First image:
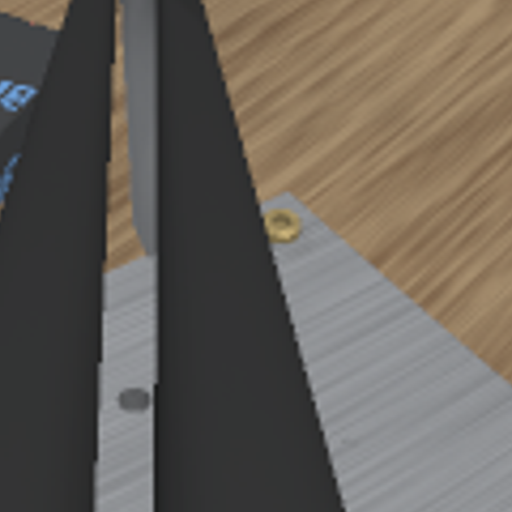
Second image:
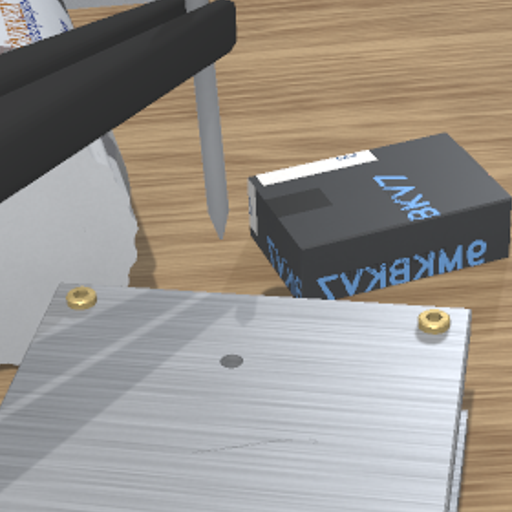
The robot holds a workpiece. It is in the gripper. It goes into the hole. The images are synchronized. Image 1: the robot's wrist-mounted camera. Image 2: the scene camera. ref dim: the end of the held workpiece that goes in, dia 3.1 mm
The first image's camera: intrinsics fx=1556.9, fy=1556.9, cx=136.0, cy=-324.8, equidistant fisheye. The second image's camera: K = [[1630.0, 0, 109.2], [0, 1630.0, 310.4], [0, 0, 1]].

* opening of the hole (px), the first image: [134, 400]
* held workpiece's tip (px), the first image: [150, 257]
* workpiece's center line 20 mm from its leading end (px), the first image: [143, 99]
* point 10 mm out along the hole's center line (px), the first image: [136, 339]
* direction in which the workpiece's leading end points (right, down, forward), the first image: [0.04, 0.92, 0.38]
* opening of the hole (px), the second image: [231, 361]
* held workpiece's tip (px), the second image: [221, 238]
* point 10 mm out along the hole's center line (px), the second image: [228, 308]
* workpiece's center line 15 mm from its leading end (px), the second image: [211, 147]
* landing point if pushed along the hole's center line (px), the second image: [229, 368]
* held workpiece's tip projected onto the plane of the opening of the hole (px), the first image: [145, 411]

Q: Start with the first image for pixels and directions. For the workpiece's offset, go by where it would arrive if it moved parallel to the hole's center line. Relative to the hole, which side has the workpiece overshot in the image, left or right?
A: Right

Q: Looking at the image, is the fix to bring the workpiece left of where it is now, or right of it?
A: The fix is to bring it left.

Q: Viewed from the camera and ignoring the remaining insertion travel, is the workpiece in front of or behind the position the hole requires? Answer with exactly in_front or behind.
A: in_front

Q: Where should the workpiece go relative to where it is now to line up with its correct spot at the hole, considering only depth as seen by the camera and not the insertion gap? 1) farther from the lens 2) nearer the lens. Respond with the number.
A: 1

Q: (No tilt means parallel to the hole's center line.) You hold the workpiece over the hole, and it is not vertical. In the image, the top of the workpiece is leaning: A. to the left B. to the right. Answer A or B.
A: A
